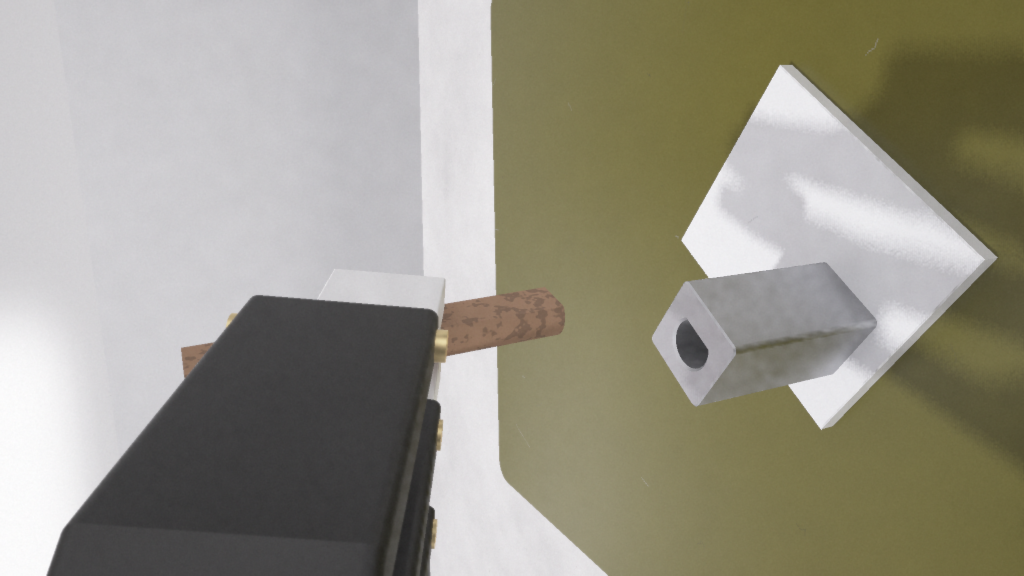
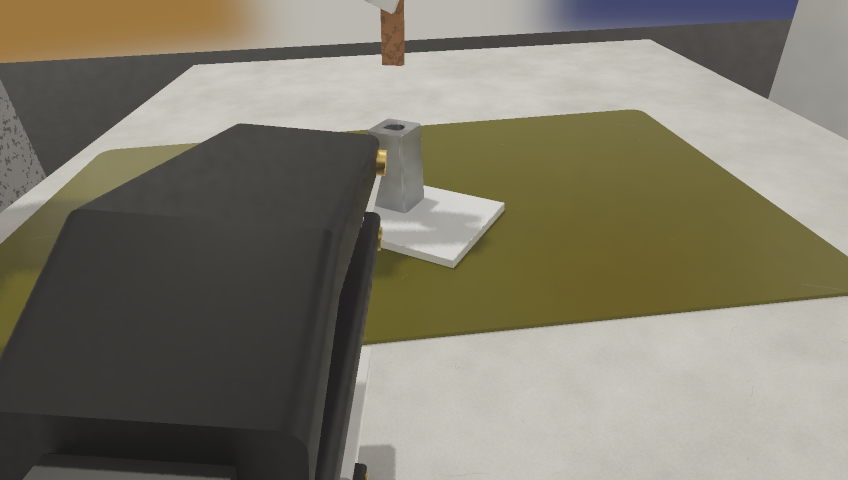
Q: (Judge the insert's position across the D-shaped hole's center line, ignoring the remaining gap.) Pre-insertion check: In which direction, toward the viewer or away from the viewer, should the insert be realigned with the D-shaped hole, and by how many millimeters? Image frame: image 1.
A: Away from the viewer, 3 mm
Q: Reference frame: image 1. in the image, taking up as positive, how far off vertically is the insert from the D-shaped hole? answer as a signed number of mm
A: +13 mm
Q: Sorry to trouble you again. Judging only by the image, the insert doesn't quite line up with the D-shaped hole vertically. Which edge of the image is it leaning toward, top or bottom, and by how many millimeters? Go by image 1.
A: Top, 13 mm
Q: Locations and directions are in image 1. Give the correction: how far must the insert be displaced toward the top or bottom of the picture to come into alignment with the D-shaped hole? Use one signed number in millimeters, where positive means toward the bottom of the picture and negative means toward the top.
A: +13 mm
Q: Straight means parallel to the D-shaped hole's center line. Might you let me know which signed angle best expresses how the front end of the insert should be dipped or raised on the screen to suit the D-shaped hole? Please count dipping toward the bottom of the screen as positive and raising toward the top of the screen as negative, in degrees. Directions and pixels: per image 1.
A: +2°
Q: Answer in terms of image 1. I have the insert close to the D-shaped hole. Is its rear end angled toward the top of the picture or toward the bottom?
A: Bottom
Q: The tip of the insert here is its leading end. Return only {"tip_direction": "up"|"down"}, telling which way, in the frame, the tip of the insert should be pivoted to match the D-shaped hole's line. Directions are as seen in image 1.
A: {"tip_direction": "down"}
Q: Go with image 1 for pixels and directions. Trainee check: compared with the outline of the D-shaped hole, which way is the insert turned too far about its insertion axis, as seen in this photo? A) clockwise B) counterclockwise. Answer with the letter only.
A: B
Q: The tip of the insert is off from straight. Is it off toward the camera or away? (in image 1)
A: toward
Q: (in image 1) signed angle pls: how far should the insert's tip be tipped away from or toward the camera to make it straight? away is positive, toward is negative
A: +4°
